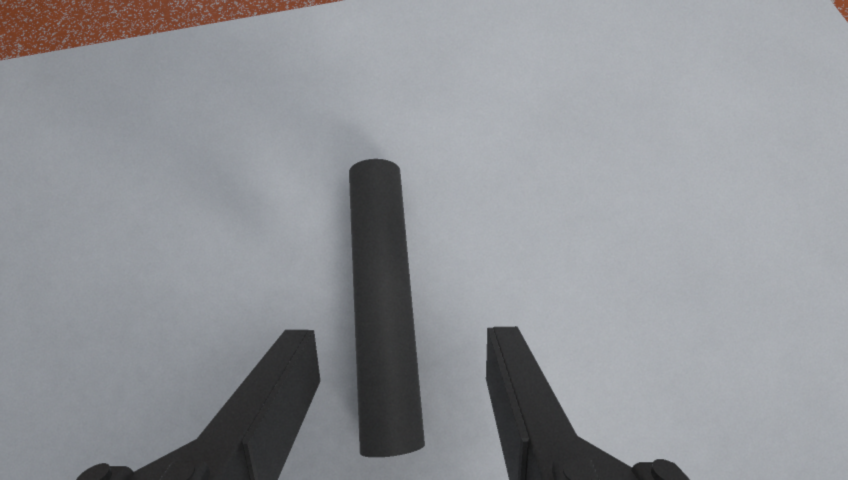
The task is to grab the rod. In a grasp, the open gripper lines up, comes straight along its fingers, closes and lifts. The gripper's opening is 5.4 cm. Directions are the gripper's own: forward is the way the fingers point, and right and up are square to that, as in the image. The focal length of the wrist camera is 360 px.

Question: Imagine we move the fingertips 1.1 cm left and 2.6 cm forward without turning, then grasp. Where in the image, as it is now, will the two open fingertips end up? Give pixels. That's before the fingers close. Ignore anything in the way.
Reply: [310, 317] and [447, 314]

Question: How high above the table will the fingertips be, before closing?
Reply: 2.9 cm

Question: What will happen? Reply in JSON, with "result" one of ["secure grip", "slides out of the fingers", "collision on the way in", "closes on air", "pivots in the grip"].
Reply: {"result": "slides out of the fingers"}

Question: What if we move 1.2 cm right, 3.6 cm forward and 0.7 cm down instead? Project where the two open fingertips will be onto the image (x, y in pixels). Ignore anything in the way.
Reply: [372, 319] and [500, 317]

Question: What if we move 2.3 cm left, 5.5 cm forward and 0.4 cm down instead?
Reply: [303, 294] and [418, 292]
